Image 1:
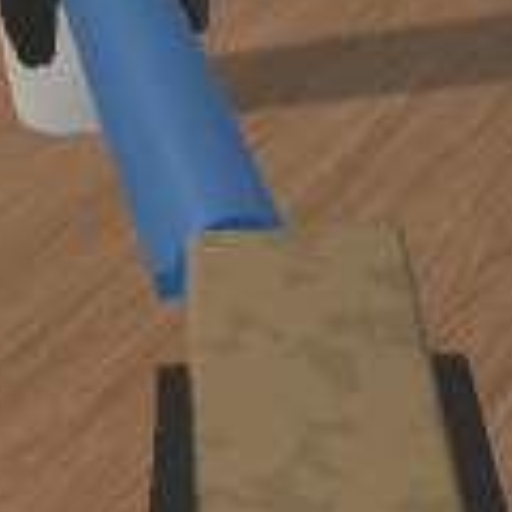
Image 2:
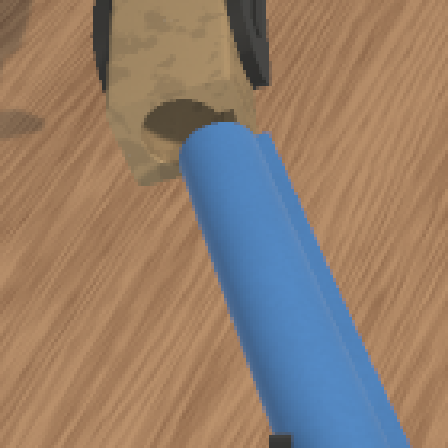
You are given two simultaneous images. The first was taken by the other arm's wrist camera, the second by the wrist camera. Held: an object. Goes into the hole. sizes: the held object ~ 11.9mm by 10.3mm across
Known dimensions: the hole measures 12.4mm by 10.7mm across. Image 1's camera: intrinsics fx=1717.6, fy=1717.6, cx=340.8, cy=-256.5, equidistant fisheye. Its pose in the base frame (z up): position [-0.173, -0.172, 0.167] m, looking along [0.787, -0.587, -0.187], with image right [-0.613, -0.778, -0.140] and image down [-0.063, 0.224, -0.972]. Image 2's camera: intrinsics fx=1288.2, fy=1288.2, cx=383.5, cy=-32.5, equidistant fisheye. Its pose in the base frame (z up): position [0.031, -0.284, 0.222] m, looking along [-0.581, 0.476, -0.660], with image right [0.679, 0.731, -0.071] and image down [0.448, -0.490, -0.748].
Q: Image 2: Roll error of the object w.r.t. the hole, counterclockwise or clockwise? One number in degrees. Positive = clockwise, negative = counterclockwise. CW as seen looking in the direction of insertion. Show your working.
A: Across its tip, its midline runs from (173, 168) to (264, 141)
Matched to the hole, that would run from (174, 172) to (262, 137)
So it's rolled about 7° clockwise
=> 7
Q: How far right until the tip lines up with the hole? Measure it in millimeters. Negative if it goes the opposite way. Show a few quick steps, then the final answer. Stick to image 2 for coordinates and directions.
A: Tip at (218, 155), hole at (183, 134)
Gap along the axis ≈ 5.2 mm
Pushed straight in, it lands at (217, 129)
Its miss has a component of 34.2 px right
Scale that way ≈ 7.8 px/mm
Offset = 34.2 / 7.8 = 4.4 mm
=> -4.4
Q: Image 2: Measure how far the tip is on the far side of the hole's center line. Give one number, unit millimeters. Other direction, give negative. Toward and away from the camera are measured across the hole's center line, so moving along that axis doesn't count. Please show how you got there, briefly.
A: Image 2: tip at (218, 155), hole at (183, 134)
Image 1: tip at (236, 268), hole at (295, 298)
Let g be the gap along the axis, d the offset away from image 2's camera, and s the offset to the right in image 2
s ≈ 4.4 mm
In image 2 it looks 2.7 mm out along the axis: 0.63 g + 0.78 d - 0.02 s = 2.7
In image 1 it looks 2.9 mm out along the axis: 0.61 g - 0.78 d - 0.16 s = 2.9
Solving: g = 5.2 mm, d = -0.6 mm
=> -0.6
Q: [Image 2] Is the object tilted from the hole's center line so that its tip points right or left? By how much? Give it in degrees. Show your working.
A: Tip at (218, 155)
30 mm back along its center line: (283, 322)
If it were straight, that would be at (230, 333)
The difference has a component of 52.8 px right
At about 9.32 px/mm, that's 52.8 / 9.32 = 5.7 mm
Its tail end leans asin(5.7 / 30) = 11° that way, so its tip points left
=> Left, 11 degrees
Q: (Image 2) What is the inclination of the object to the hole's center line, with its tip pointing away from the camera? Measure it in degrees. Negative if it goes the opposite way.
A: 1
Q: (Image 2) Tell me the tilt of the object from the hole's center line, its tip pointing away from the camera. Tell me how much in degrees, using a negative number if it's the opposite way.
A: 1
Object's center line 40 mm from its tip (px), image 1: (147, 51)
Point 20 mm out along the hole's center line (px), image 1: (279, 162)
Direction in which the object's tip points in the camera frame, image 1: [0.28, 0.29, -0.92]
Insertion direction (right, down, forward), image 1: [0.09, 0.32, -0.94]
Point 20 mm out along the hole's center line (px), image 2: (186, 242)
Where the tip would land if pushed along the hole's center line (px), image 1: (239, 306)
